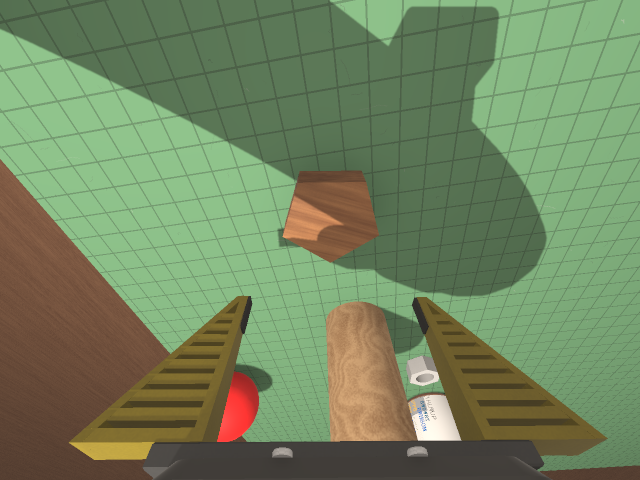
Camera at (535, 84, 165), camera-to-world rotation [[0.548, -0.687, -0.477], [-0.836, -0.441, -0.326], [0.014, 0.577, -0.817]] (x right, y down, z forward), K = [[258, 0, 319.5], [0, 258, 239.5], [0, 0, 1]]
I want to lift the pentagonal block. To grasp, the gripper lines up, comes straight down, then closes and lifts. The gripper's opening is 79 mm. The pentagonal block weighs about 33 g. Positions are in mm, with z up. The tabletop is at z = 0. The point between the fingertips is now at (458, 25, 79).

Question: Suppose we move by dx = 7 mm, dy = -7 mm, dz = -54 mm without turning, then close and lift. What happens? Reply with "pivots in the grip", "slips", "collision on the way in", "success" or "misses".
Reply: misses

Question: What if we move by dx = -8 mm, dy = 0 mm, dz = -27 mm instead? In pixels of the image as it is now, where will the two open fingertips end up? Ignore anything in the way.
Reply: (255, 273) and (389, 274)

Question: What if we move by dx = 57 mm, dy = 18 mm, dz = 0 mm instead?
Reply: (272, 188) and (489, 192)

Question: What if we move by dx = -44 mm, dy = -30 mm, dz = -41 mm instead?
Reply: (275, 307) and (382, 307)

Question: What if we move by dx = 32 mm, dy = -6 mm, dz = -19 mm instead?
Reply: (298, 236) and (455, 238)

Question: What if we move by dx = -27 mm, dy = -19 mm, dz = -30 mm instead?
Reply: (270, 299) and (391, 300)

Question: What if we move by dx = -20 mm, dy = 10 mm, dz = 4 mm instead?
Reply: (215, 321) and (373, 322)

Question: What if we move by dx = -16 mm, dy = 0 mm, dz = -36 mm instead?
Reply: (252, 271) and (376, 272)

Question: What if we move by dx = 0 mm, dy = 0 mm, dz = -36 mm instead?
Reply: (263, 253) and (394, 255)
